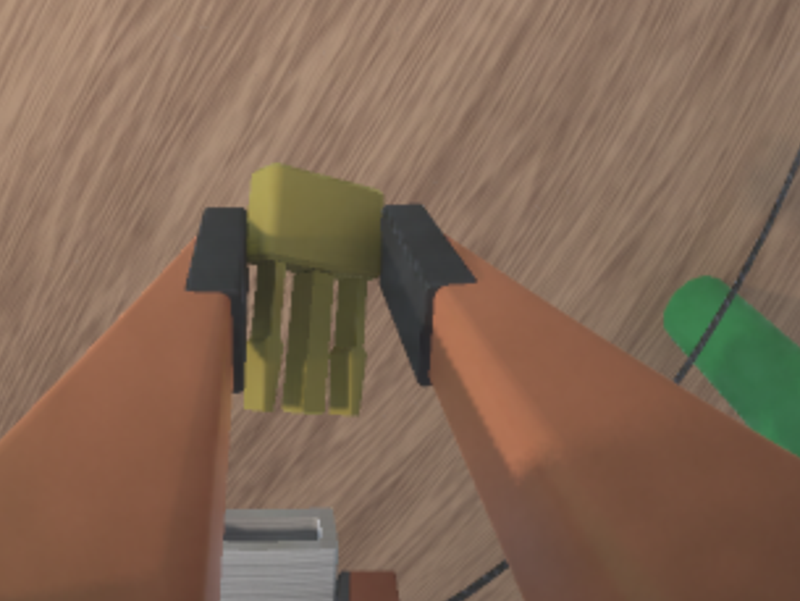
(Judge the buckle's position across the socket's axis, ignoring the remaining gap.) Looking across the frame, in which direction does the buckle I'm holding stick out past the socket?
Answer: To the right.
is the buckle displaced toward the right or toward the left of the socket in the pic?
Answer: toward the right
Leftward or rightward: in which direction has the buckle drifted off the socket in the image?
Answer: Rightward
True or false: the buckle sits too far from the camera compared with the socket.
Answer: True
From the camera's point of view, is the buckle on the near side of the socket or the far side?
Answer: The far side.
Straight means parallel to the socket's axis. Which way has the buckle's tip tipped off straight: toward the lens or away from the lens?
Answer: Toward the lens, by 28°.
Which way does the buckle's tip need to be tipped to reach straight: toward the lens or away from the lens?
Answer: Away from the lens, by 28°.
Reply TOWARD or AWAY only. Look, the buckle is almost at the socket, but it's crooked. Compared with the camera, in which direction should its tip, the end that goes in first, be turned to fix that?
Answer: AWAY
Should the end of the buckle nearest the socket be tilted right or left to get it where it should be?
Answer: right
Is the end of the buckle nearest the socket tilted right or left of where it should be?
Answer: left
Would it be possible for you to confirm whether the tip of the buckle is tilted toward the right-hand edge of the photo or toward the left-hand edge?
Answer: It is tilted toward the left-hand edge.
